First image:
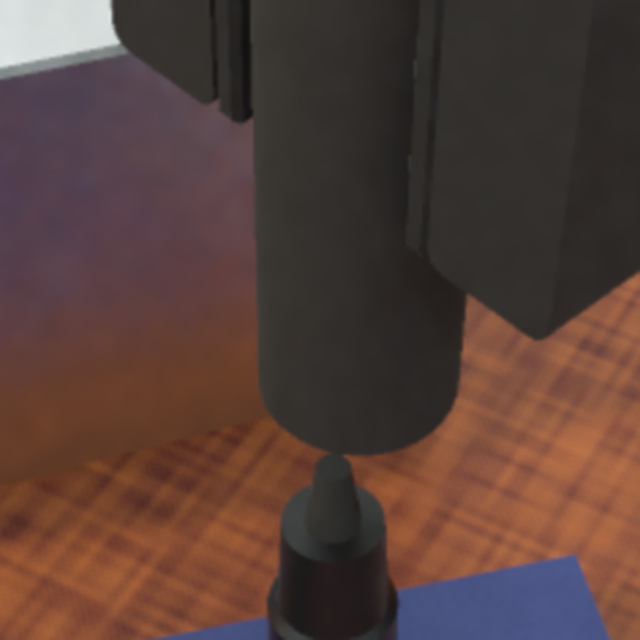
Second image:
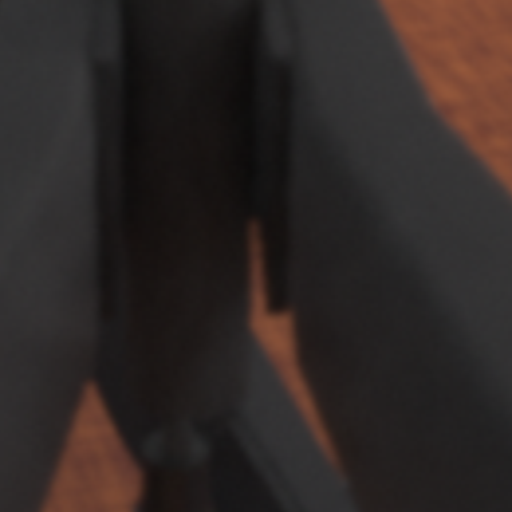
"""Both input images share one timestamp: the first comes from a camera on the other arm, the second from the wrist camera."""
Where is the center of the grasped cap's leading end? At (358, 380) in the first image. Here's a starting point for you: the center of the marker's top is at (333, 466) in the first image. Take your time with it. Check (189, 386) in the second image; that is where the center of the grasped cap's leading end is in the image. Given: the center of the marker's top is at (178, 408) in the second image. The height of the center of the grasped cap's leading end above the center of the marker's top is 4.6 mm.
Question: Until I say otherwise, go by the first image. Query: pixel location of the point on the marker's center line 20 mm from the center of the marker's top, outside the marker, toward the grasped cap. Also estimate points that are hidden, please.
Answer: (334, 211)
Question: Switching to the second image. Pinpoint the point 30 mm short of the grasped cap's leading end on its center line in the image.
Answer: (188, 93)
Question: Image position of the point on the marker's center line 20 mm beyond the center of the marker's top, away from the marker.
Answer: (186, 229)
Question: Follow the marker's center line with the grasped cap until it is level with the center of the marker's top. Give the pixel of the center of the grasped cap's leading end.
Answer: (187, 426)
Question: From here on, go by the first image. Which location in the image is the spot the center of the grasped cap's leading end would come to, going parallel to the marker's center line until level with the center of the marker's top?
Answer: (357, 433)
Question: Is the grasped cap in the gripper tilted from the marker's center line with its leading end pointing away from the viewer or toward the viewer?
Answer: away
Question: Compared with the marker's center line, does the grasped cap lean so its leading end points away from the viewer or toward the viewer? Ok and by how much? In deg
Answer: away, 3°
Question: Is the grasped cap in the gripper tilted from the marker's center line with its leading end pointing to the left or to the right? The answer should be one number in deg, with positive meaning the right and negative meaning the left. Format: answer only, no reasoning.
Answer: -1
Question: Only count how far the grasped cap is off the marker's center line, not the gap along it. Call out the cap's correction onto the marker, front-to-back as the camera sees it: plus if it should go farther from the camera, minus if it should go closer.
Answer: -2.6 mm
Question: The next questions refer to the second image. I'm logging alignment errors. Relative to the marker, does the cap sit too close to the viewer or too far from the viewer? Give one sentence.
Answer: It sits too close to the viewer.
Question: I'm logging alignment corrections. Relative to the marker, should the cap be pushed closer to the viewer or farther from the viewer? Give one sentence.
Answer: It should be pushed farther from the viewer.
